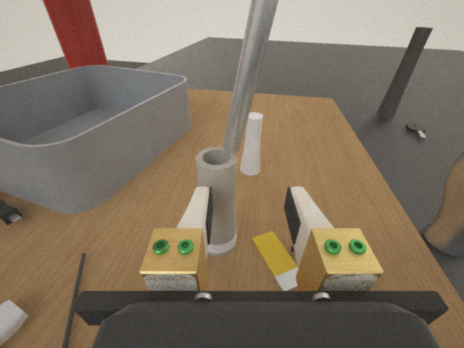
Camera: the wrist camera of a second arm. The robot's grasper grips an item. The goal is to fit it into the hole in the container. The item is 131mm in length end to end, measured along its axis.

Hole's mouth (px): (216, 157)
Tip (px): (231, 147)
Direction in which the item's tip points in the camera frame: [-0.19, 0.74, 0.64]
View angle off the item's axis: 57°
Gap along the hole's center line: 3 mm
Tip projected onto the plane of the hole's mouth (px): (231, 152)
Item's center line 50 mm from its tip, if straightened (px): (234, 38)

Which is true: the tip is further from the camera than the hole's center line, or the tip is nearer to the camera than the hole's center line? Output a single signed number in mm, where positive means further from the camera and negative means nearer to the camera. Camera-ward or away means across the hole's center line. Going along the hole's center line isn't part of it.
5

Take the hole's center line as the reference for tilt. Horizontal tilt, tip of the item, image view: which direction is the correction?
Right

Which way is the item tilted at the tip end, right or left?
Left

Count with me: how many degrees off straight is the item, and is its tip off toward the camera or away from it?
4 degrees, away from the camera.
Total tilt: 10°
